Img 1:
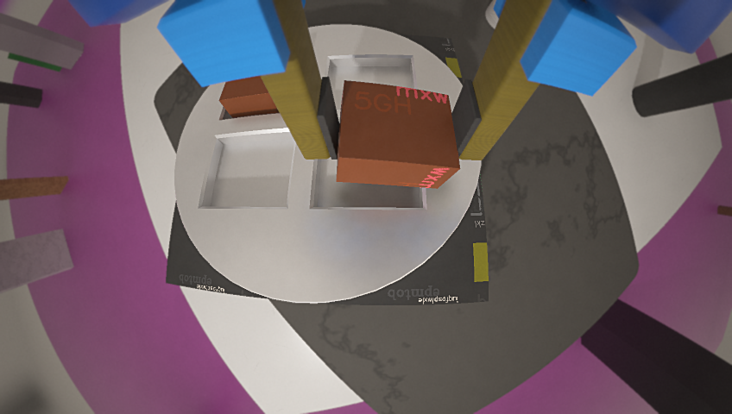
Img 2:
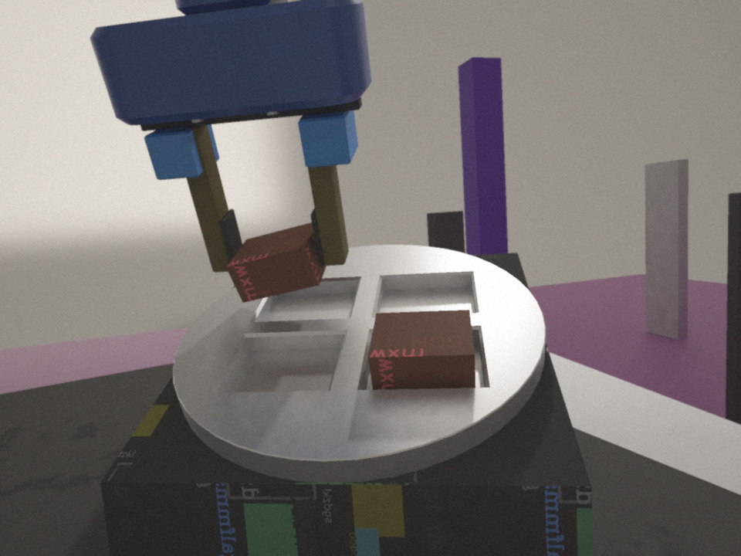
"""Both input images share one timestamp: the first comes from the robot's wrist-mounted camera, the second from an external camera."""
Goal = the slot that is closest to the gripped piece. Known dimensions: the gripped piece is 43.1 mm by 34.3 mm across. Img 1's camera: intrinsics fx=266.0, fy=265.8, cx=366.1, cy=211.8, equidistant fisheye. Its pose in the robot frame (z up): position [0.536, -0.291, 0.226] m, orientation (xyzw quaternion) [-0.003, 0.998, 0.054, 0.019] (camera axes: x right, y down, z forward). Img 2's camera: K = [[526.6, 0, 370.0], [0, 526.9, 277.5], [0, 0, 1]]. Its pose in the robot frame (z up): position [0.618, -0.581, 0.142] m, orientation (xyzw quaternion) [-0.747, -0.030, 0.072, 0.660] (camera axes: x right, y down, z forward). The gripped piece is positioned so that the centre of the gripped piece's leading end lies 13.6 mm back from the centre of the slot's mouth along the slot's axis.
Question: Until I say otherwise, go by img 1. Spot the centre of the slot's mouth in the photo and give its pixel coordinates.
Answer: (368, 164)

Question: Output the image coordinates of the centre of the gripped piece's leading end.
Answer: (387, 148)

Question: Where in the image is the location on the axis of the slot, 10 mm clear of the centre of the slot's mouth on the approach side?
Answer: (367, 154)

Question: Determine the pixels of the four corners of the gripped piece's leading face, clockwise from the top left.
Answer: (340, 112), (430, 122), (437, 188), (336, 181)

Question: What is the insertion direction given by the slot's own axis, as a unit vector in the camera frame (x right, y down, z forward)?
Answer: [0.03, 0.26, 0.97]

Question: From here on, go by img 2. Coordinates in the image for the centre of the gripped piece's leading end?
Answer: (288, 278)

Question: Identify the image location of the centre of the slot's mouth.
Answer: (308, 297)

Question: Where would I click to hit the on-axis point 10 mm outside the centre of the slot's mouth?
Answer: (305, 282)

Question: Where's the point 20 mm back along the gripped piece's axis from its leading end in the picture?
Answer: (274, 246)

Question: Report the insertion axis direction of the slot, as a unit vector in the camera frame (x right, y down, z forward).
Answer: [0.11, 0.88, 0.47]

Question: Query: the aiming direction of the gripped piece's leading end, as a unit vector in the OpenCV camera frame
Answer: [0.30, 0.85, 0.43]

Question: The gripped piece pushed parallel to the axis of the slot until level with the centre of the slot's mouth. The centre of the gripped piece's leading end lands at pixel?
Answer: (292, 299)

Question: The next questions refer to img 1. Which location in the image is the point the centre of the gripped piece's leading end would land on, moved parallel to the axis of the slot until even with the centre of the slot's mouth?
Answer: (386, 161)

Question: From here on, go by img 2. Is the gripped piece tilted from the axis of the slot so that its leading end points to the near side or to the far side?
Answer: Near side

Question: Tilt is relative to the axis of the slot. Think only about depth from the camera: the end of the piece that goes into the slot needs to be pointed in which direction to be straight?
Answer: Away from the camera

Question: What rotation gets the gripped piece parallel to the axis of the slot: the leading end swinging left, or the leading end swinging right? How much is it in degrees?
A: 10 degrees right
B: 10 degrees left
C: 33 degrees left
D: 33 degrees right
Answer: B

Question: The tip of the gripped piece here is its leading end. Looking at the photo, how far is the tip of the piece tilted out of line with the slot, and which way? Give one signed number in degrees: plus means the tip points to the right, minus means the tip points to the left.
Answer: 10°
